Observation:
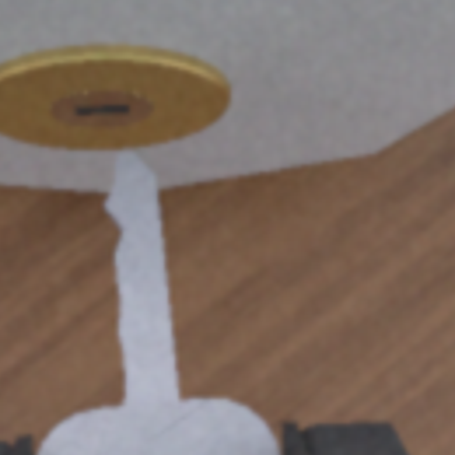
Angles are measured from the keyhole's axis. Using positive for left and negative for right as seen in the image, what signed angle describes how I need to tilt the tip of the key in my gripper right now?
-3°

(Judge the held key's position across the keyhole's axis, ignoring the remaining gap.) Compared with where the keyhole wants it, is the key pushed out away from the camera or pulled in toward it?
Pulled in

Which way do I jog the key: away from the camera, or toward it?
away

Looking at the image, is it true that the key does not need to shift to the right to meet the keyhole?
Yes

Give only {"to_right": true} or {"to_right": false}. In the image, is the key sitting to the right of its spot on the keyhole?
{"to_right": true}
